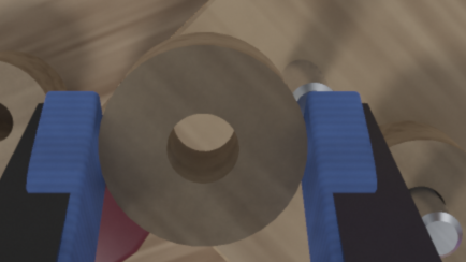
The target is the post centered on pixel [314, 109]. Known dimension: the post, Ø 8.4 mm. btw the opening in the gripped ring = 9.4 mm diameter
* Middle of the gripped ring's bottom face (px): (204, 121)
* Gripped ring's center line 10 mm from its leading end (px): (203, 139)
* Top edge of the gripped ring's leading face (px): (204, 31)
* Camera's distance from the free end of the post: 10.7 cm
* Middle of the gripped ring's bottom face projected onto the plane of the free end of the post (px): (207, 108)
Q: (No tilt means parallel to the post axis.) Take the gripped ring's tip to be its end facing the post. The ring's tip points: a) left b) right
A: a
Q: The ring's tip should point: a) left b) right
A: b
